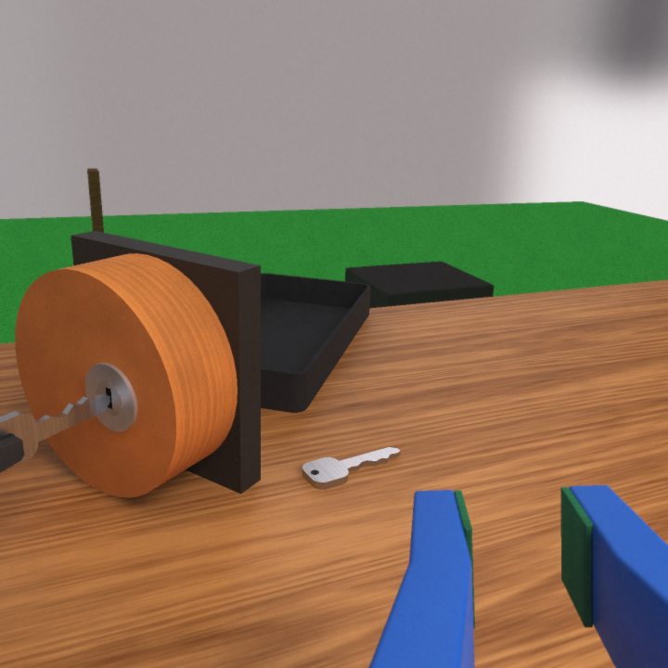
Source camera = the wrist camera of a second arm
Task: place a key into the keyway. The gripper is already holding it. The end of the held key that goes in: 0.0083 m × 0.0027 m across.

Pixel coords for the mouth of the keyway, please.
(109, 398)
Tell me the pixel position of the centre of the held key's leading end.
(107, 398)
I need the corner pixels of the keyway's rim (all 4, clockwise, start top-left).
(105, 386), (110, 389), (112, 409), (107, 407)
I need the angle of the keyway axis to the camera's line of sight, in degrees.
56
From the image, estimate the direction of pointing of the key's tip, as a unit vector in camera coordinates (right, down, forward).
[0.53, -0.27, 0.80]
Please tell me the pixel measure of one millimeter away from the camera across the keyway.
1.5
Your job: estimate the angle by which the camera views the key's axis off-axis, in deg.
57
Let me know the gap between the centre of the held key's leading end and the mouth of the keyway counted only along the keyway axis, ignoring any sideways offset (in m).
0.0002
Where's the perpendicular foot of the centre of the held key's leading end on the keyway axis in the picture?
(108, 398)
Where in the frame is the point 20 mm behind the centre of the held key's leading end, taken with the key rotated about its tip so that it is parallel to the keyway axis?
(62, 417)
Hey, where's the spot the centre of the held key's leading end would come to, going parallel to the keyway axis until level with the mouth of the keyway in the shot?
(108, 397)
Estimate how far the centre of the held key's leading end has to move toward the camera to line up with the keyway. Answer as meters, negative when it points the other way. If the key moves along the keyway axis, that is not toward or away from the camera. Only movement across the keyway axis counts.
0.0005
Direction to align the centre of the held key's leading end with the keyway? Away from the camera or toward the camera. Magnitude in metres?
0.0005 m toward
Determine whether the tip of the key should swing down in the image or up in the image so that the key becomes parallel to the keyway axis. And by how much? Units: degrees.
0°
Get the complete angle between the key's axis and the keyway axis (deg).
1
